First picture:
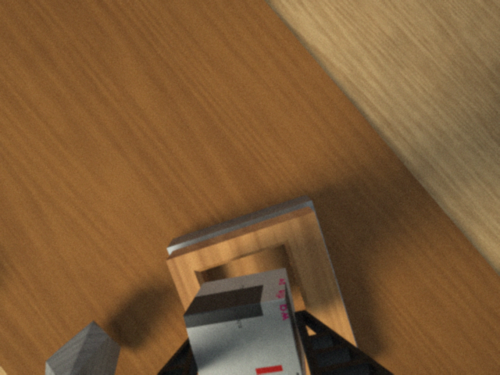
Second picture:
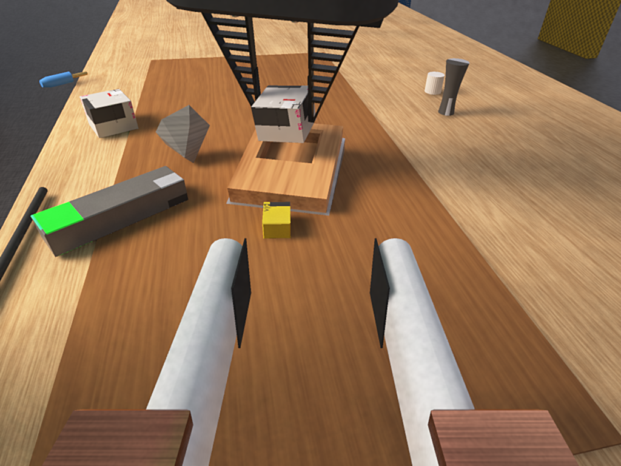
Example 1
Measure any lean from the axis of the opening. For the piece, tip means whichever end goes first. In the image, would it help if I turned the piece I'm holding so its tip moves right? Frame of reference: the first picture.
No

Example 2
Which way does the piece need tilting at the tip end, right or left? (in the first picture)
Left

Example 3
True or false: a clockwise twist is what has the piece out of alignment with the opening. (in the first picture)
True

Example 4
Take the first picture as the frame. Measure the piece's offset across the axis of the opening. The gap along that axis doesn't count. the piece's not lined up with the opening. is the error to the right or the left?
to the left
